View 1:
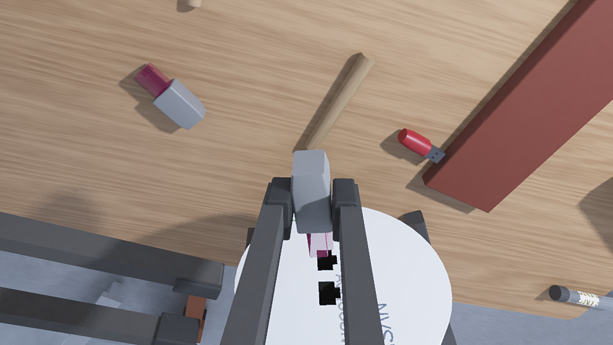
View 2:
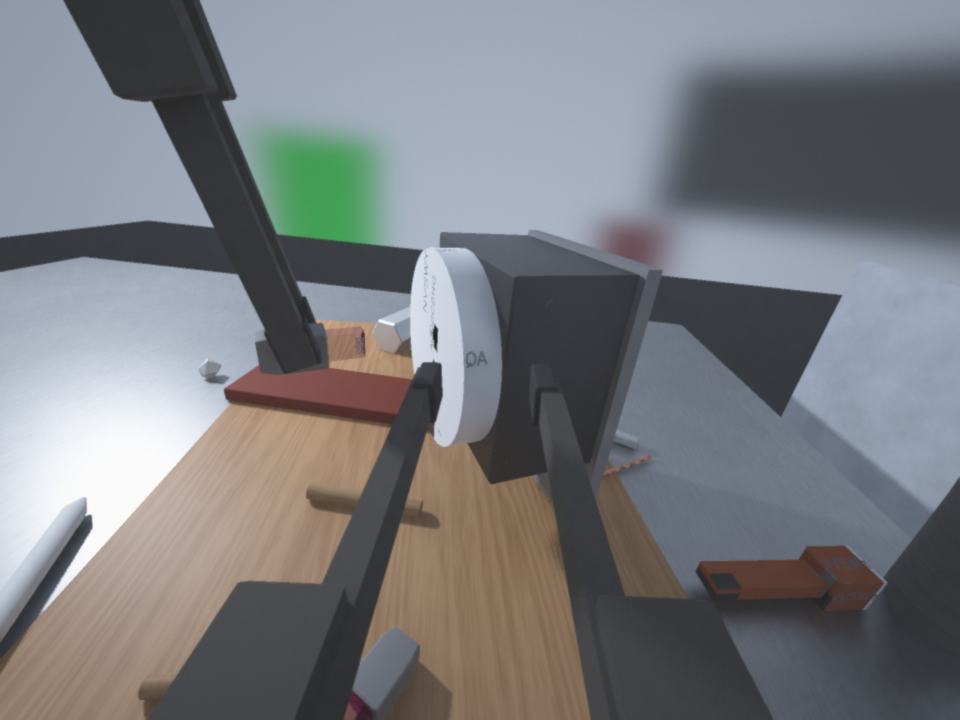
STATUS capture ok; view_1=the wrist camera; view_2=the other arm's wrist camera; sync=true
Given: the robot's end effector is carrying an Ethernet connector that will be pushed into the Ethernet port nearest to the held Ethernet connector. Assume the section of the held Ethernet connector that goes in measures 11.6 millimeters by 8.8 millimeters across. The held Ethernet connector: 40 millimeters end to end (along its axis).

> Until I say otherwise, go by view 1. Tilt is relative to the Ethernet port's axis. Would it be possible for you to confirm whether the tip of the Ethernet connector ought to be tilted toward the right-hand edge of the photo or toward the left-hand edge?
It ought to be tilted toward the left-hand edge.

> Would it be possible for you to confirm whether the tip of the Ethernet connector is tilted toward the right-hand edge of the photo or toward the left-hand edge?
It is tilted toward the right-hand edge.

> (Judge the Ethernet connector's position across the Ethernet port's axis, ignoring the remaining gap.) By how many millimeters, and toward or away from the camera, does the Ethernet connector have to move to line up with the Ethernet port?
2 mm away from the camera.

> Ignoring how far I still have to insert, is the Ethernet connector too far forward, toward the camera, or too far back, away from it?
It's too far forward.

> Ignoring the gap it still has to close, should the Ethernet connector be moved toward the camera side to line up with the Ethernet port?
No

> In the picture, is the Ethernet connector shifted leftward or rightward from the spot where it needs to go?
It's shifted leftward.

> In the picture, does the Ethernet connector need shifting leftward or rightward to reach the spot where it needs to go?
It needs shifting rightward.
